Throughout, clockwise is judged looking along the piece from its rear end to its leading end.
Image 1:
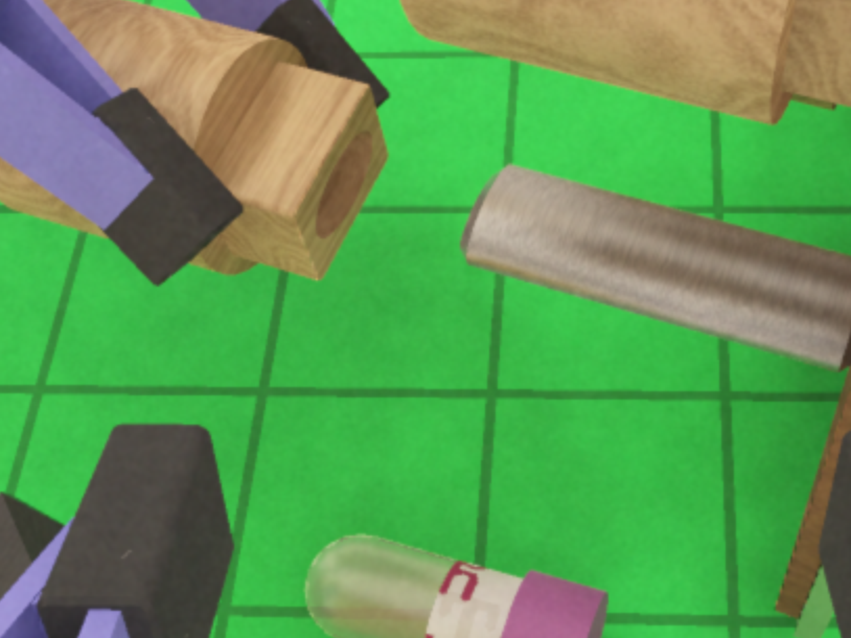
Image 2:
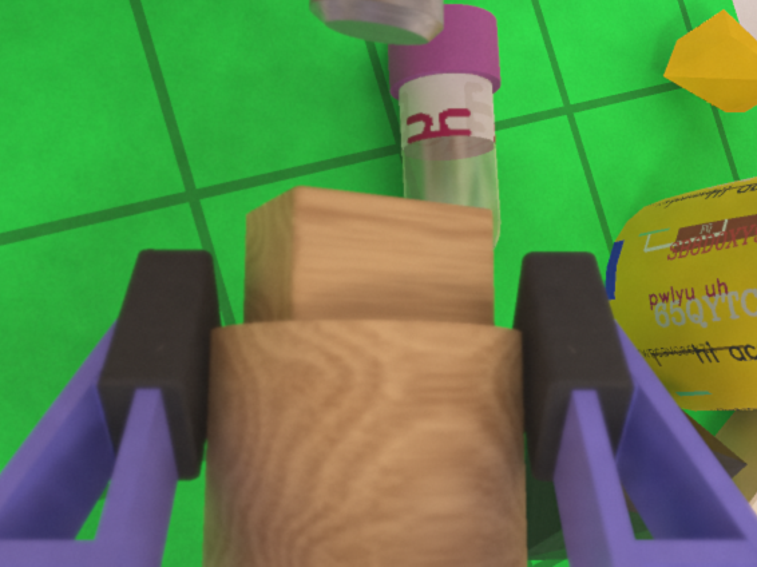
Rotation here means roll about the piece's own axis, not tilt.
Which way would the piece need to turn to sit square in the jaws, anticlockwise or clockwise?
Anticlockwise

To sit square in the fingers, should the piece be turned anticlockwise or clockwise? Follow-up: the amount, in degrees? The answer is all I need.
Anticlockwise, 26°

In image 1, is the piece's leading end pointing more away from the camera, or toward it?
Toward
